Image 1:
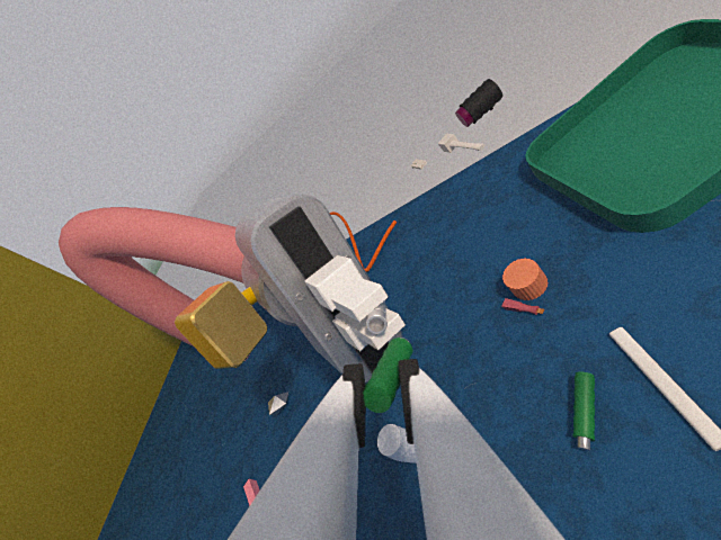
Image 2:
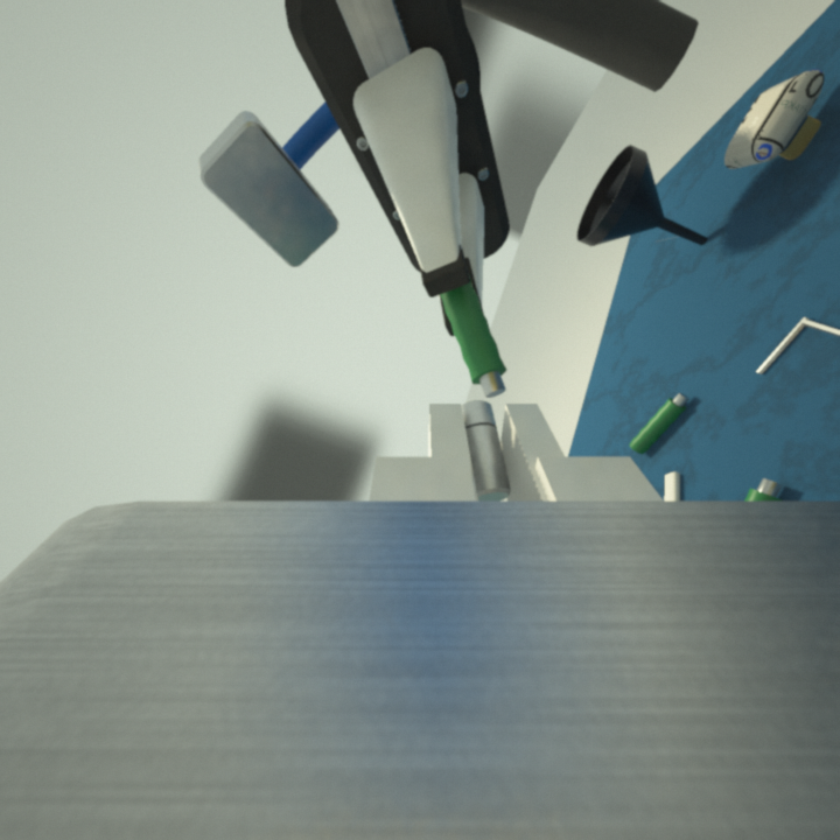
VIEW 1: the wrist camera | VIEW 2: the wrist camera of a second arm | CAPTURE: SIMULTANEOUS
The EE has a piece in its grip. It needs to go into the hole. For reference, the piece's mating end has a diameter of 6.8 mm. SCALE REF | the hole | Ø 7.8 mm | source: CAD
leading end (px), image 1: (402, 343)
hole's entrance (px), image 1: (376, 324)
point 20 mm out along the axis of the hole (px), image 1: (377, 346)
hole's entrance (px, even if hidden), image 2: (472, 409)
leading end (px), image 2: (495, 393)
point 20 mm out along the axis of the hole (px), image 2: (461, 353)
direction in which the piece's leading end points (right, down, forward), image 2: [0.30, 0.93, -0.23]
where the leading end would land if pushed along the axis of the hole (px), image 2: (502, 420)
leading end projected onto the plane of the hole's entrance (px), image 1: (401, 333)
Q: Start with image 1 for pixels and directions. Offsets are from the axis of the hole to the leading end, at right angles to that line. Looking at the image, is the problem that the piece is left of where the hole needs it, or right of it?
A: It's right of it.
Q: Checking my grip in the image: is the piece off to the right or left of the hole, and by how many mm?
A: Right, 11.8 mm
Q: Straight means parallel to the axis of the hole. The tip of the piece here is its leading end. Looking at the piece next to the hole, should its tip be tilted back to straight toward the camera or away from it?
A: Its tip should be tilted back toward the camera.
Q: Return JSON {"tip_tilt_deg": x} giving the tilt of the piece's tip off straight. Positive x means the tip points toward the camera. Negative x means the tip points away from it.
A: {"tip_tilt_deg": -5.6}
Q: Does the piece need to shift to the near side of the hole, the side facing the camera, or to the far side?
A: near
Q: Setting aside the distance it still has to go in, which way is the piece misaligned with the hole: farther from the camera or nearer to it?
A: Farther
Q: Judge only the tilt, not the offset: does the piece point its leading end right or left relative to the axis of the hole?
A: right
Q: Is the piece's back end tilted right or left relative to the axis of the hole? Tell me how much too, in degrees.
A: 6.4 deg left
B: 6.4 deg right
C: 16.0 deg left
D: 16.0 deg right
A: C
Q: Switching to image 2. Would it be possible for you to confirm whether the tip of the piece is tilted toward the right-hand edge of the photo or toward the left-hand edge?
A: It is tilted toward the right-hand edge.
